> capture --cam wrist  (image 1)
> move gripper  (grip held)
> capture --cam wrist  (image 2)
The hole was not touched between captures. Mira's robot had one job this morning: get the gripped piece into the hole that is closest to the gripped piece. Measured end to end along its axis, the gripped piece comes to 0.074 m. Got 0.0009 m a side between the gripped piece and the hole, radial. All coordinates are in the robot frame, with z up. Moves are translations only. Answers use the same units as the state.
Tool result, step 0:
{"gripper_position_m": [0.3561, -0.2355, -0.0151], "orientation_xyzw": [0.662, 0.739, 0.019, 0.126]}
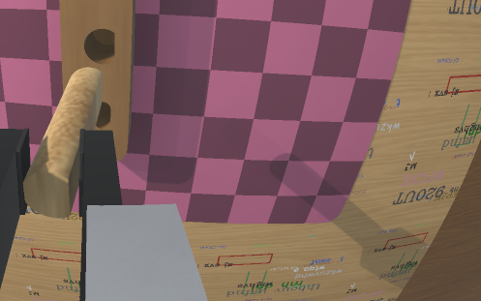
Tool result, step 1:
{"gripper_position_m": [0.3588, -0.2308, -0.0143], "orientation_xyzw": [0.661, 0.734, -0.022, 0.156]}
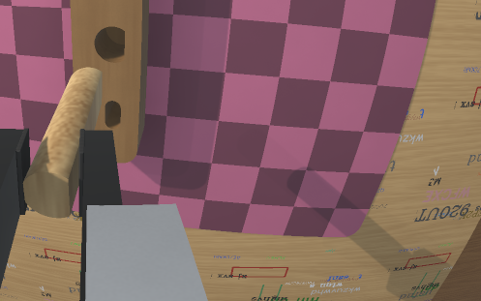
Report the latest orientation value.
[0.661, 0.734, -0.022, 0.156]
